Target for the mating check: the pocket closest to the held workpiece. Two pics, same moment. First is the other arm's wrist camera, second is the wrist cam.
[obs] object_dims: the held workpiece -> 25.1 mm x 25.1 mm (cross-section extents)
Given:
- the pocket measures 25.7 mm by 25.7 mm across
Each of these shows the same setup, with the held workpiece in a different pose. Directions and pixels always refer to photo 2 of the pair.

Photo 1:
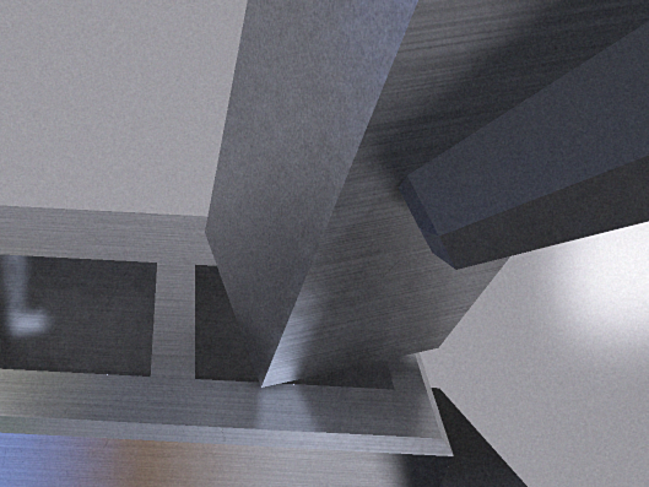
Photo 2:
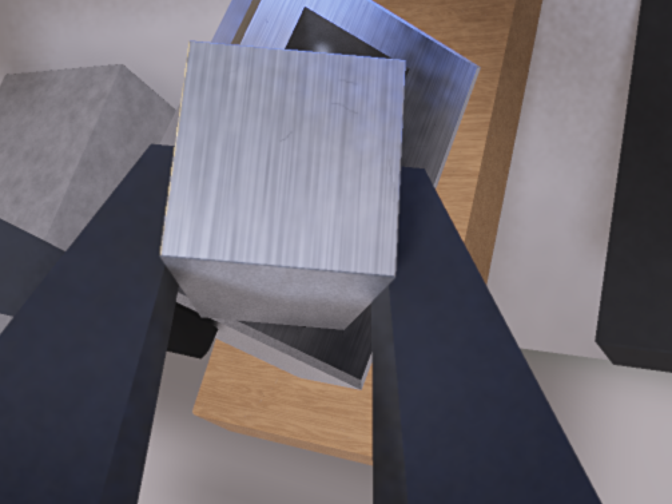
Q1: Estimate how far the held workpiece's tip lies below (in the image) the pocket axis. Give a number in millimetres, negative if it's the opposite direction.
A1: +3.4

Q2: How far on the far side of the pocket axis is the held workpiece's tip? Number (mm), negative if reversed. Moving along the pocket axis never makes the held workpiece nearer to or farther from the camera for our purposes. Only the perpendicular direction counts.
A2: -1.5

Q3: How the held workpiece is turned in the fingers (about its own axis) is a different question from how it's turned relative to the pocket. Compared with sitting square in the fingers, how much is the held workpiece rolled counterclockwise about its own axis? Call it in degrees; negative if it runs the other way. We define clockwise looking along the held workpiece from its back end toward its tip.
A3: 0

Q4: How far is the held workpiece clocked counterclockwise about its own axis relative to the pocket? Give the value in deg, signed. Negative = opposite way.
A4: +18
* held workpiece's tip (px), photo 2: (279,252)
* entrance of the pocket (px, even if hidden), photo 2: (272,234)
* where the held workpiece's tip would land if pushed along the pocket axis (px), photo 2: (269,254)
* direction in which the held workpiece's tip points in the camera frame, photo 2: [-0.04, 0.31, 0.95]

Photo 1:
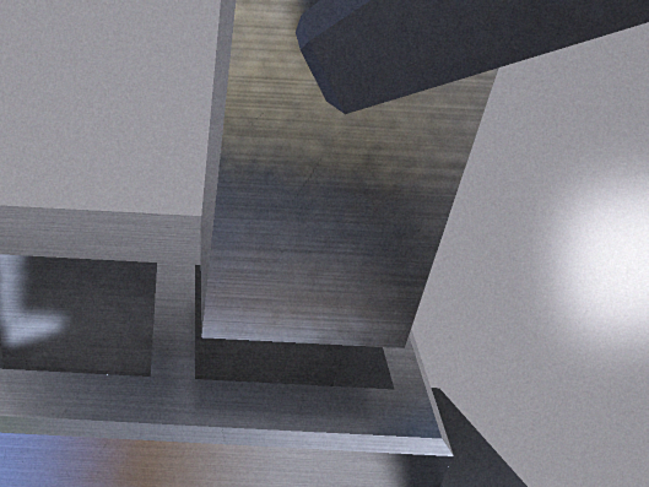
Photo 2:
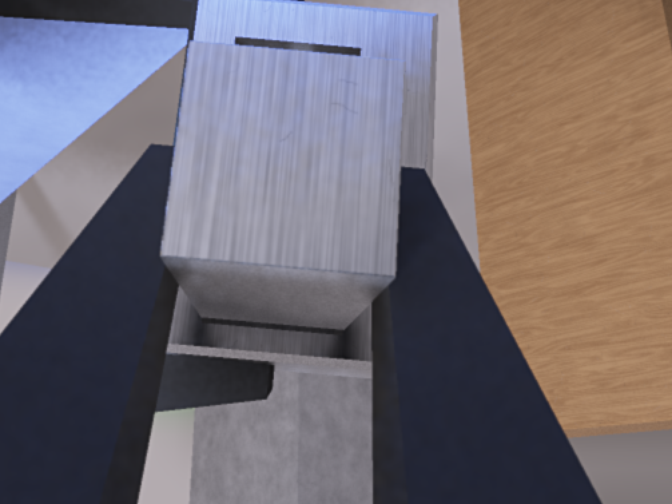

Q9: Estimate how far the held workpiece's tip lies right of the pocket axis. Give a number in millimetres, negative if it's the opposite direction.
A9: 0.0

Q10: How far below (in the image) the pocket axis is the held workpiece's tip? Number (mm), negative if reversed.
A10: 0.0

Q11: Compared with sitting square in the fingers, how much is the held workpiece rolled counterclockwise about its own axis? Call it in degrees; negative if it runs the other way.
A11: 0

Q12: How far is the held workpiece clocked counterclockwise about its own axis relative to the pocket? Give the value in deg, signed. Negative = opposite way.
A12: 0
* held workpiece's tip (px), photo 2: (279,252)
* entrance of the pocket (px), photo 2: (278,258)
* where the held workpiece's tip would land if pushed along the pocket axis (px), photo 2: (278,258)
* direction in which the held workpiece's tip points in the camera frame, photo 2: [-0.04, 0.31, 0.95]
